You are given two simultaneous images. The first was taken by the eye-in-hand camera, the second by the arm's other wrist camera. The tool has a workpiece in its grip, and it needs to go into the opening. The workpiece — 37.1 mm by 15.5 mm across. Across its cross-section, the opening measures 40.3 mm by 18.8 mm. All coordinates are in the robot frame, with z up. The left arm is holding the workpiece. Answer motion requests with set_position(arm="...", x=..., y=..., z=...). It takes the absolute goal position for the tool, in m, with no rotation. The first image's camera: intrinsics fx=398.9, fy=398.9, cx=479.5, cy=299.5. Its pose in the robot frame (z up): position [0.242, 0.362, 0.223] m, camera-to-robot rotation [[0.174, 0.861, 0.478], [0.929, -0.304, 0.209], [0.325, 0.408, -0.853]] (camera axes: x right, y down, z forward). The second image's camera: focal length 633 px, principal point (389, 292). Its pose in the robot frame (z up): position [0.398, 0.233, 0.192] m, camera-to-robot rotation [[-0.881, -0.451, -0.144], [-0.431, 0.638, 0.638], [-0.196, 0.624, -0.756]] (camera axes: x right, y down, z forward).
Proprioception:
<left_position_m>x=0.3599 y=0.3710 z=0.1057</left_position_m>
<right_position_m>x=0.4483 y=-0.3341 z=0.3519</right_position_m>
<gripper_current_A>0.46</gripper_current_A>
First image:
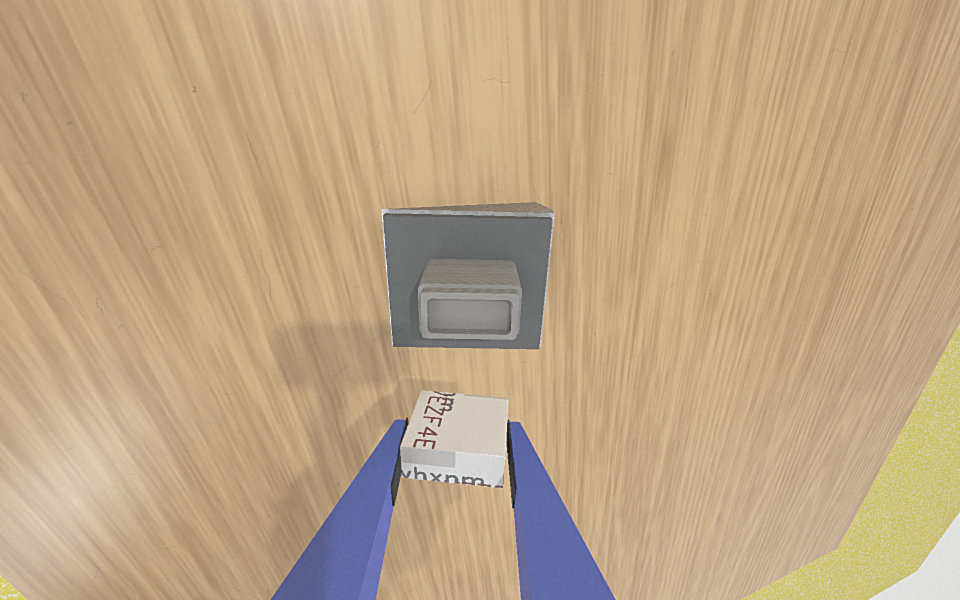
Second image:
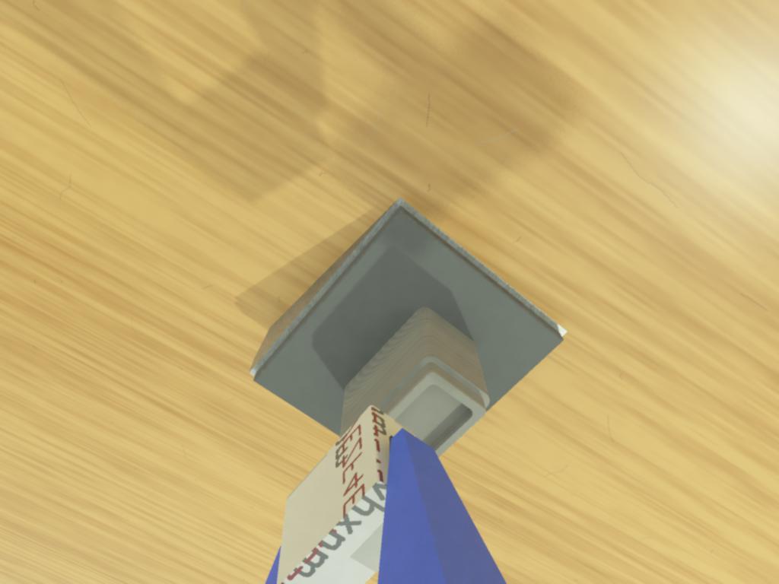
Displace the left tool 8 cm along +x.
set_position(arm="left", x=0.4399, y=0.3710, z=0.1057)
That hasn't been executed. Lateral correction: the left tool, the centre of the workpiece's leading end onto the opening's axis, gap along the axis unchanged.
set_position(arm="left", x=0.3351, y=0.3777, z=0.1062)
